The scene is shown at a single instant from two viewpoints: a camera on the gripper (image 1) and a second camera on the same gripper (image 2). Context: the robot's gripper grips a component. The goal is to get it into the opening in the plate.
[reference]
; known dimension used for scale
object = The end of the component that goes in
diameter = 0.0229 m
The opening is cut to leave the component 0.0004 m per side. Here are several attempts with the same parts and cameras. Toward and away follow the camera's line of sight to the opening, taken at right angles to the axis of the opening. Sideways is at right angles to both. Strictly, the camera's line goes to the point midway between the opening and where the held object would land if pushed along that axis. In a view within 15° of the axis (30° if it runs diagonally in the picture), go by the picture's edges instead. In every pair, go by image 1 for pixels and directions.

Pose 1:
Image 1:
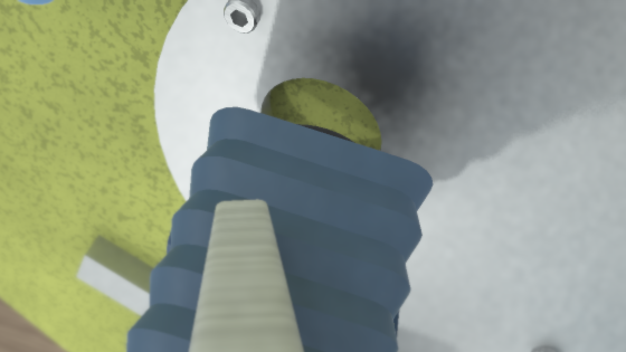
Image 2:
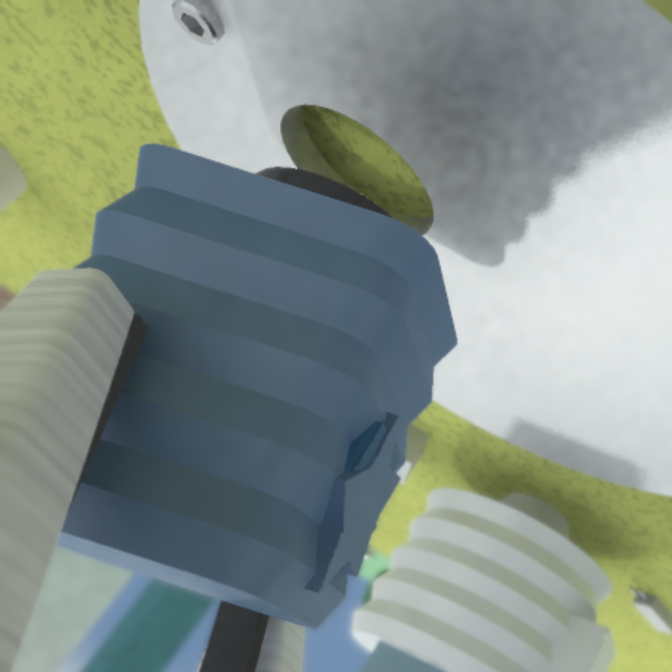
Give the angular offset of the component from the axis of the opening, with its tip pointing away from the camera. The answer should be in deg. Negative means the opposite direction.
-5

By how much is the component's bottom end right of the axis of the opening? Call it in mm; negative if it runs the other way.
+2.0

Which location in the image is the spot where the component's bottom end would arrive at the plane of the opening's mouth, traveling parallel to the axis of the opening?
[329, 134]

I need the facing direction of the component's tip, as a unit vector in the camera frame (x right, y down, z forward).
[0.28, -0.87, 0.40]

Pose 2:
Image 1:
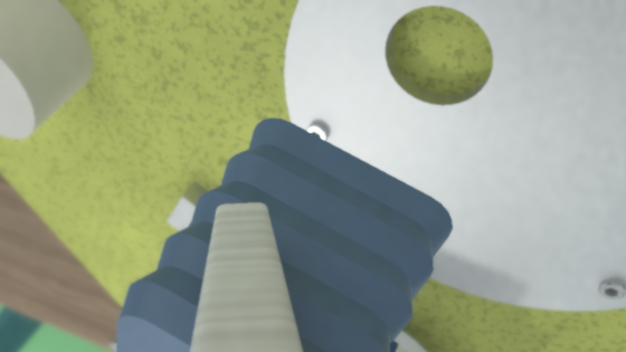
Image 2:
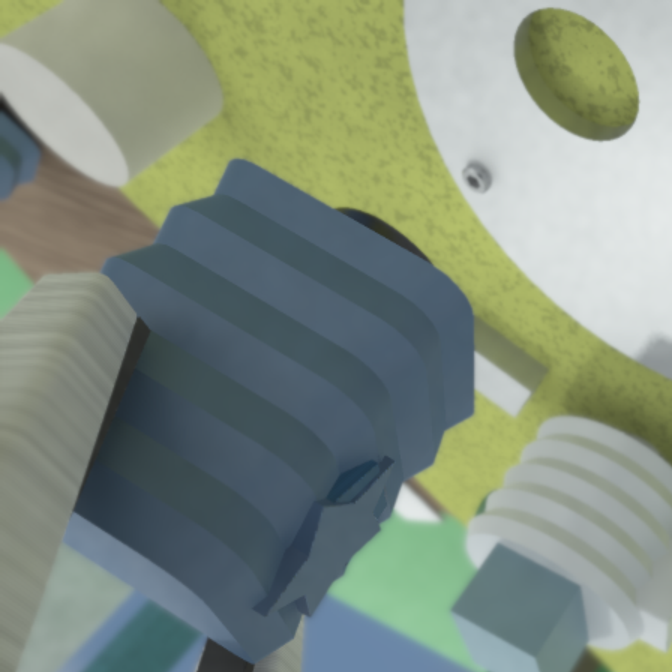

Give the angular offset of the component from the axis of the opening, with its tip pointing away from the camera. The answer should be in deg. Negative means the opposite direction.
0

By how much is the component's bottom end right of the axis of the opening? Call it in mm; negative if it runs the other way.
-1.1

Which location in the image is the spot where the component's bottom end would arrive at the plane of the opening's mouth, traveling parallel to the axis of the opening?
[425, 67]

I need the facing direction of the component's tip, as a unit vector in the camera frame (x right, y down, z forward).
[0.47, -0.71, 0.53]

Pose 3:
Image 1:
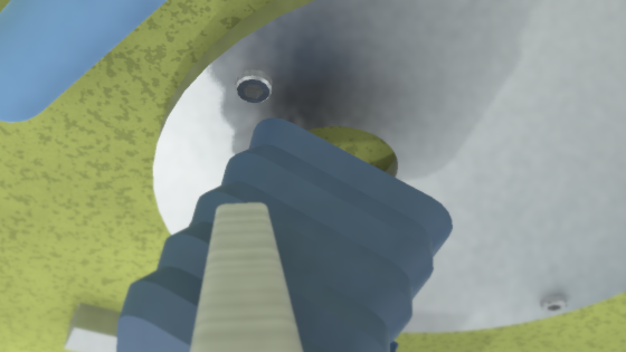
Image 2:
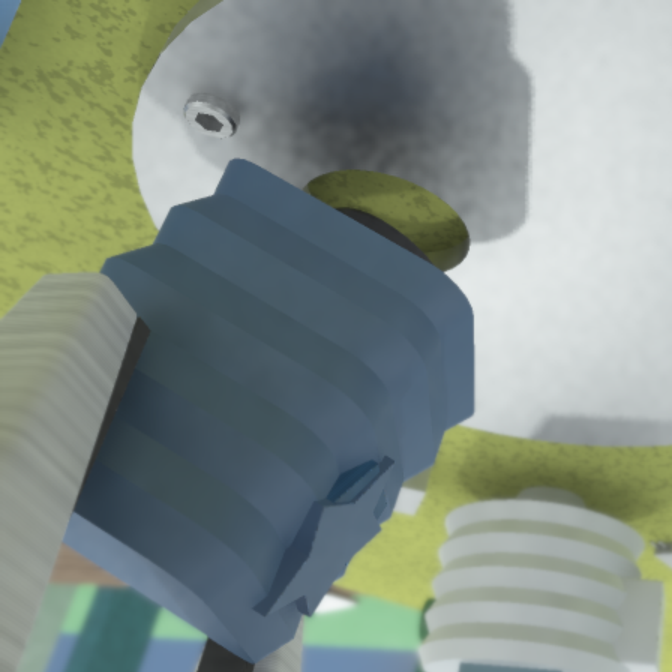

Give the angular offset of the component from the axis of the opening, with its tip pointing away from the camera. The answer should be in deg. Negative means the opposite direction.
+10

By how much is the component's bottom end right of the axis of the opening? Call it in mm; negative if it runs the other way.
+1.8

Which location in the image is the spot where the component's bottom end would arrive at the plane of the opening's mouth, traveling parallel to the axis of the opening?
[343, 172]

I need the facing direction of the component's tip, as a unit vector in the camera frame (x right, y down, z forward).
[0.47, -0.71, 0.53]

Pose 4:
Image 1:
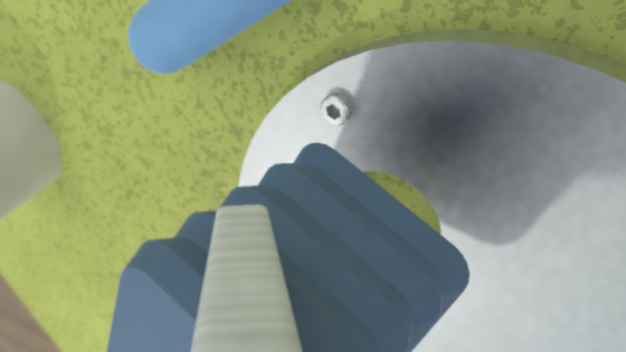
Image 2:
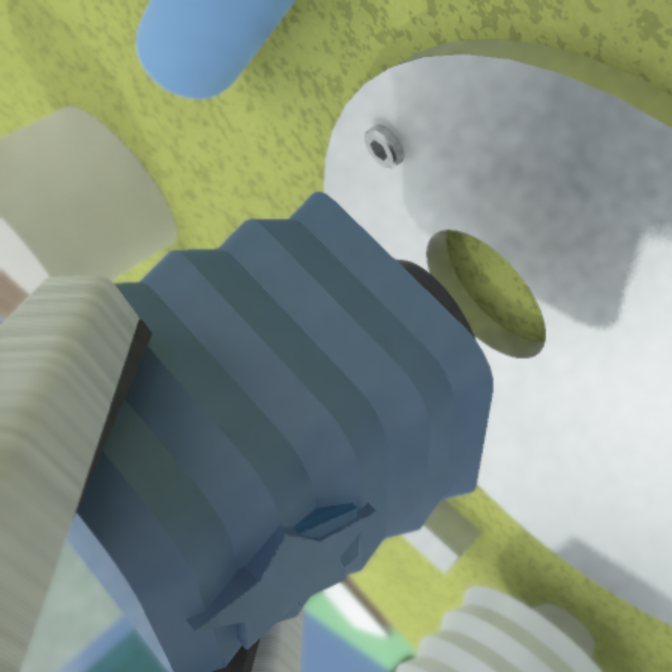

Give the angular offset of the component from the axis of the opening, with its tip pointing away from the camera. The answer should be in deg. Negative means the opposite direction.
+4

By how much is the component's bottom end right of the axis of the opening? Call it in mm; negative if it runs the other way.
+0.8

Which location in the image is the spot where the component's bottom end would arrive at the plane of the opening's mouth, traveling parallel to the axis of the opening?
[399, 209]

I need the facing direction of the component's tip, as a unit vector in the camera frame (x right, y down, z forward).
[0.66, -0.48, 0.58]

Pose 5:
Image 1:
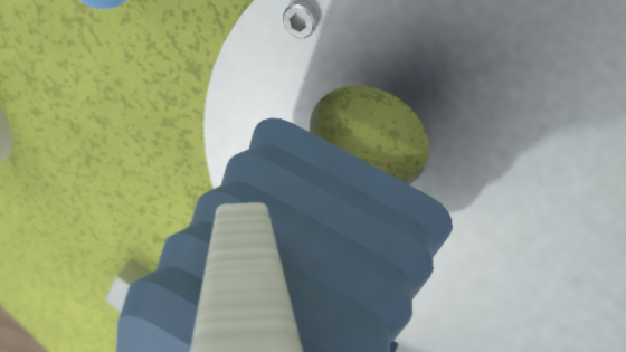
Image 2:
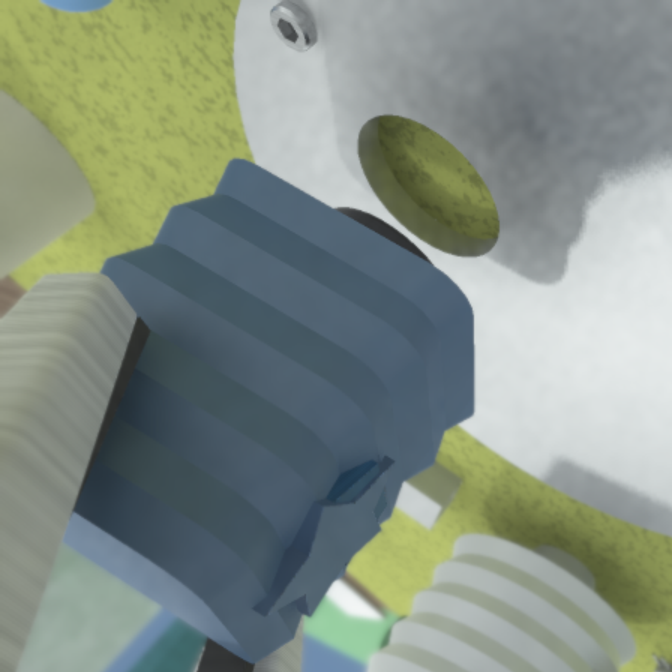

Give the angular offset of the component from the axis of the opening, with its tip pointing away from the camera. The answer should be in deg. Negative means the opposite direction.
-2

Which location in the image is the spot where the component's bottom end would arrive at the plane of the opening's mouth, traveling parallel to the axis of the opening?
[365, 165]

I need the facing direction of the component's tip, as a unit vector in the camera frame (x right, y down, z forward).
[0.47, -0.71, 0.53]

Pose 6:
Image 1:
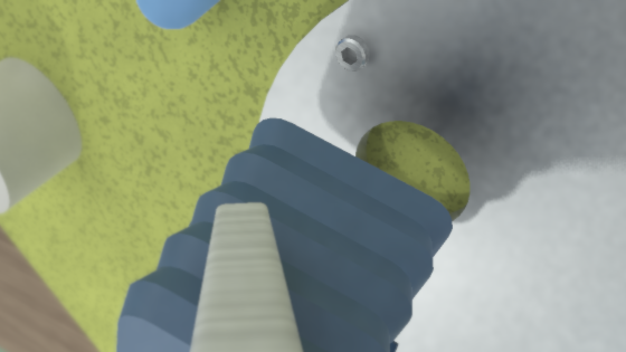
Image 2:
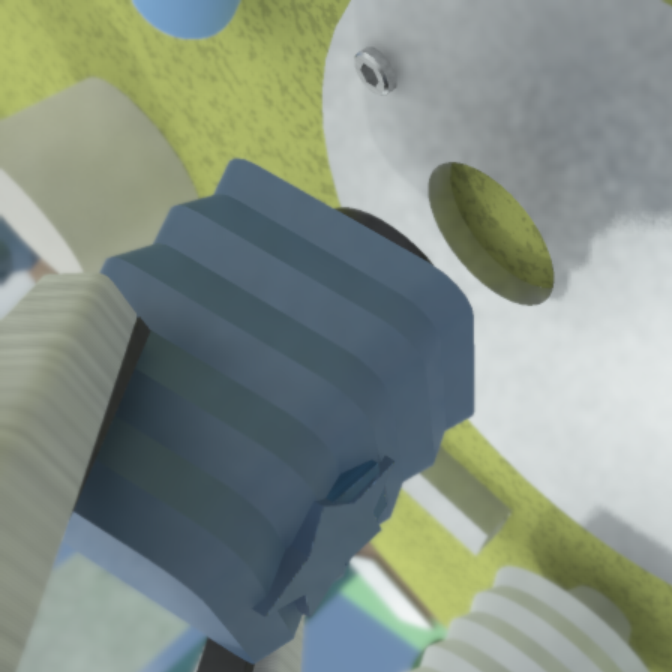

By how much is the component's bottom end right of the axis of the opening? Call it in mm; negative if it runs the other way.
-6.3

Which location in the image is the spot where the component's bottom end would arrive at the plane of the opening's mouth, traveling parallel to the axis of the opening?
[376, 165]

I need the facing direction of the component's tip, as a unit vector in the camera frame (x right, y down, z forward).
[0.47, -0.71, 0.53]
